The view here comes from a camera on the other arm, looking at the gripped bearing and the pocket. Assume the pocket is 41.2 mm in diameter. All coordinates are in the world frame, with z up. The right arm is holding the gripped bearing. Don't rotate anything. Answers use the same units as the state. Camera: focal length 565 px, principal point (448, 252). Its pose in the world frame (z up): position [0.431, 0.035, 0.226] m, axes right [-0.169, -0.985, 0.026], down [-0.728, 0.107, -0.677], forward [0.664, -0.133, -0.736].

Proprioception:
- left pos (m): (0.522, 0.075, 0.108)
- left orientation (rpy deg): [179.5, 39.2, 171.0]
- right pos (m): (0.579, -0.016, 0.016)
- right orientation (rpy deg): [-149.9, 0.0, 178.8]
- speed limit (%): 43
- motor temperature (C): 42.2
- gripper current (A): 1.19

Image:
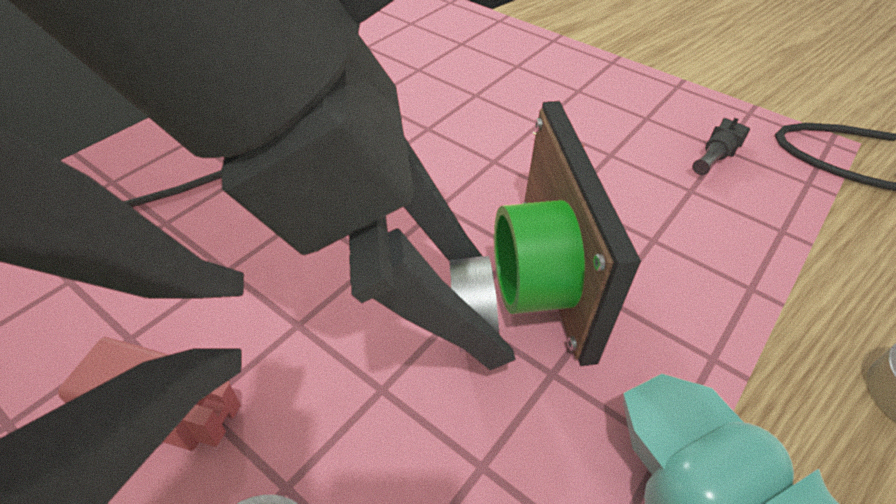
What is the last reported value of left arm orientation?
[179.5, 39.2, 171.0]
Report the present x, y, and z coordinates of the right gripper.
(0.579, -0.016, 0.016)
